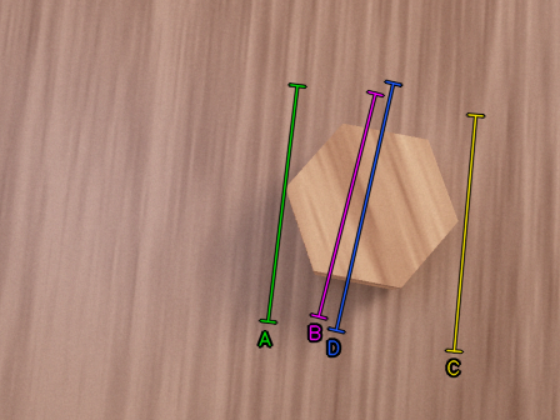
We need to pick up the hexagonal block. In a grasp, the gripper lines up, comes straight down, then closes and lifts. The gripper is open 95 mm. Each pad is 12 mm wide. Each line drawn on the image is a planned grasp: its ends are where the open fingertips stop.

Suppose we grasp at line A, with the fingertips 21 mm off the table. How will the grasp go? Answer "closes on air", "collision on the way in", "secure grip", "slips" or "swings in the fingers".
slips
